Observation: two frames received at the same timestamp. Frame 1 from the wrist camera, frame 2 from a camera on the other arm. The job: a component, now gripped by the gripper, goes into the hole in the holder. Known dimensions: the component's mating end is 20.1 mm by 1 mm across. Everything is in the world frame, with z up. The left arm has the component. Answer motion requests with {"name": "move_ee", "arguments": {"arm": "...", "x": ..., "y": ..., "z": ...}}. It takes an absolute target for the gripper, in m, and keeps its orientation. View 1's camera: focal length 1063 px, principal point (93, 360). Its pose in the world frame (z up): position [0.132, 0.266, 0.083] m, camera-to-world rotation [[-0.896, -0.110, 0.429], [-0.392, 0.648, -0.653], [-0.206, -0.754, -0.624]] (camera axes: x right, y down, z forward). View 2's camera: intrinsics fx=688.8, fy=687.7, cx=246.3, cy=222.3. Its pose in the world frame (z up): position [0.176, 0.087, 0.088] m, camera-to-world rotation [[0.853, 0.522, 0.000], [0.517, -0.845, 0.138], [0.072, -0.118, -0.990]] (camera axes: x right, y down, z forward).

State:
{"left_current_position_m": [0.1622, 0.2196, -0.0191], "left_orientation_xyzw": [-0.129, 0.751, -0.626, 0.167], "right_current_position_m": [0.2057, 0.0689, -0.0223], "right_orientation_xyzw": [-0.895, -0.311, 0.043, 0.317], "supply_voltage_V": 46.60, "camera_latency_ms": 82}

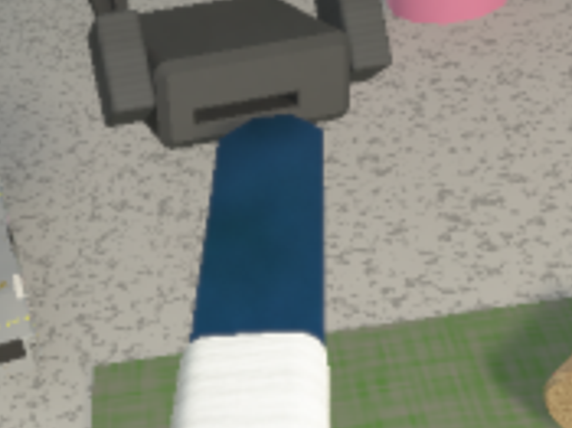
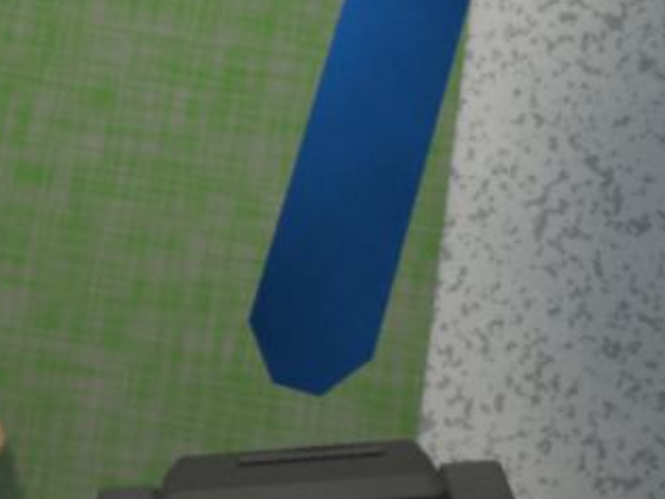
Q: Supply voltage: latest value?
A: 46.60 V
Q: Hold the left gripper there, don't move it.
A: {"name": "move_ee", "arguments": {"arm": "left", "x": 0.1622, "y": 0.2196, "z": -0.0191}}
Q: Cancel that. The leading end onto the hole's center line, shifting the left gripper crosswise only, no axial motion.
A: {"name": "move_ee", "arguments": {"arm": "left", "x": 0.1634, "y": 0.2206, "z": -0.0201}}
